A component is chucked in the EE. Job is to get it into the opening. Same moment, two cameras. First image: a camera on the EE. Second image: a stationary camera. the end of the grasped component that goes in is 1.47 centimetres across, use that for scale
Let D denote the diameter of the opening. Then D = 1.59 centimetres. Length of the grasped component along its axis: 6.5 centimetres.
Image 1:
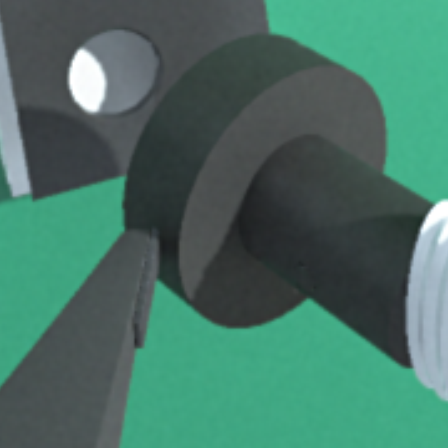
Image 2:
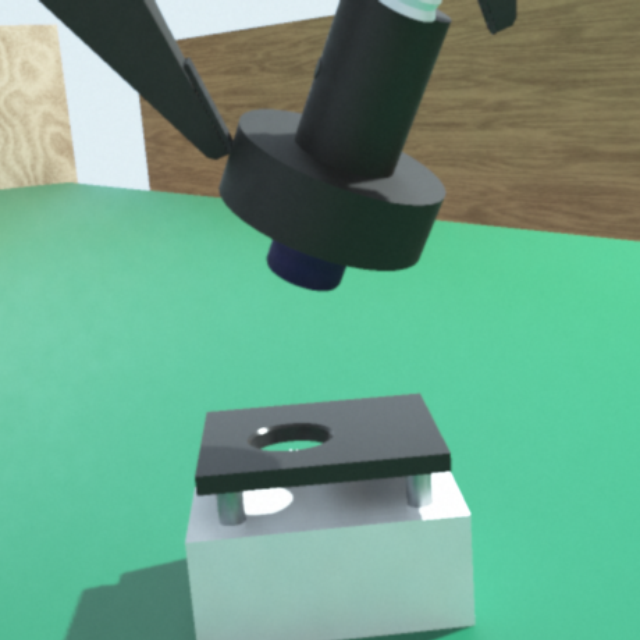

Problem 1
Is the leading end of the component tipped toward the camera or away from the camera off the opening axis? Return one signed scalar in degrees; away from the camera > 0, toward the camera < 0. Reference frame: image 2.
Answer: 15
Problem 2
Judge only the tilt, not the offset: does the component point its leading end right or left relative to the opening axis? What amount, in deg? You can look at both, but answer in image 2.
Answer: Left, 22°
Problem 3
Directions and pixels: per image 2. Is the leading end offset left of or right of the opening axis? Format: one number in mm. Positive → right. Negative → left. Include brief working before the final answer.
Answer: Leading end at (302, 272), opening at (290, 436)
Gap along the axis ≈ 32.2 mm
Pushed straight in, it lands at (315, 435)
Its miss has a component of 24.9 px right
Scale that way ≈ 5.12 px/mm
Offset = 24.9 / 5.12 = 4.9 mm
So: 4.9
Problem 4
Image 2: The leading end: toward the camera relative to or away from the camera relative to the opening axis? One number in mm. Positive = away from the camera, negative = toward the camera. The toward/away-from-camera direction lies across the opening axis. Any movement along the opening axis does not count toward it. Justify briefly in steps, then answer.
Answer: Image 2: leading end at (302, 272), opening at (290, 436)
Image 1: leading end at (186, 127), opening at (116, 75)
Let g be the gap along the axis, d the offset away from image 2's camera, and s the offset to the right in image 2
s ≈ 4.9 mm
In image 2 it looks 30.4 mm out along the axis: 0.95 g + 0.31 d = 30.4
In image 1 it looks 12.7 mm out along the axis: 0.32 g - 0.87 d + 0.38 s = 12.7
Solving: g = 32.2 mm, d = -0.6 mm
So: -0.6
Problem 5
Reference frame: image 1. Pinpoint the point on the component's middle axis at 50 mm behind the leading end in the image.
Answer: (427, 288)
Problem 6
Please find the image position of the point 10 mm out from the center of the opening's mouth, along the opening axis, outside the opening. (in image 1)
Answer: (126, 91)
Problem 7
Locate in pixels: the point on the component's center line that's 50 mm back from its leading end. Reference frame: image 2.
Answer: (394, 12)
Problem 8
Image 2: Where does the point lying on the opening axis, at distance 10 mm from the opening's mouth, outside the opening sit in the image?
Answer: (286, 387)
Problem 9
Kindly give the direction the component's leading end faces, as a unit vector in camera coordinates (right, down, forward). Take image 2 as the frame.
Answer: [-0.34, 0.83, 0.43]
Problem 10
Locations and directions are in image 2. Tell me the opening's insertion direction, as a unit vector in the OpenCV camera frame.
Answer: [0.06, 0.96, 0.26]
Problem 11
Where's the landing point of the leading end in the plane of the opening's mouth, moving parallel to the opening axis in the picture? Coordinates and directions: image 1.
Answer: (143, 72)
